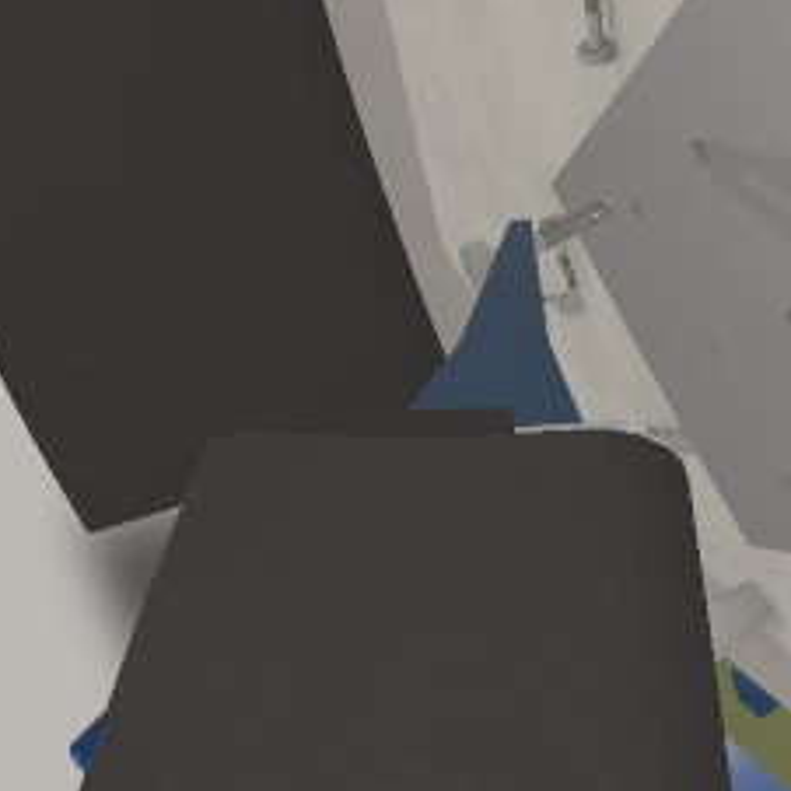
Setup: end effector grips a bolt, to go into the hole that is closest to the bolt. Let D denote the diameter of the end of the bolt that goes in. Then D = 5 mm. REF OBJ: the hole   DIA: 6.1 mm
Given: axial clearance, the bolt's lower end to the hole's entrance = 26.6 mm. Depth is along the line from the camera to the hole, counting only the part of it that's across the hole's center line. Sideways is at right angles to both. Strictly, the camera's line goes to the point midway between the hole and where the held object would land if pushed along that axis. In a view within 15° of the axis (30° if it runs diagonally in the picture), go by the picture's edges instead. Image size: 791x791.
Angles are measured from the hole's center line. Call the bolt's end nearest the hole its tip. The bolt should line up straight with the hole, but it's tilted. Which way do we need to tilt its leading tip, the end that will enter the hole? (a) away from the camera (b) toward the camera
b

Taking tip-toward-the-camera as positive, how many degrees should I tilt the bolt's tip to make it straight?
4 degrees

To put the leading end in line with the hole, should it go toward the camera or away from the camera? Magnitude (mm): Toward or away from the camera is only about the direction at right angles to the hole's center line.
Toward, 2.1 mm

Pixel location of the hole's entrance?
(699, 150)

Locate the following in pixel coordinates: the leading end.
(605, 207)

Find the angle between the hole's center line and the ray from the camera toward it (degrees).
60 degrees

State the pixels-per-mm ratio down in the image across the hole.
4.2

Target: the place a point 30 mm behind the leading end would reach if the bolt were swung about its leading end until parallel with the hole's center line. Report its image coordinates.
(484, 261)

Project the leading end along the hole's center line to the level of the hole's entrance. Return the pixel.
(699, 162)
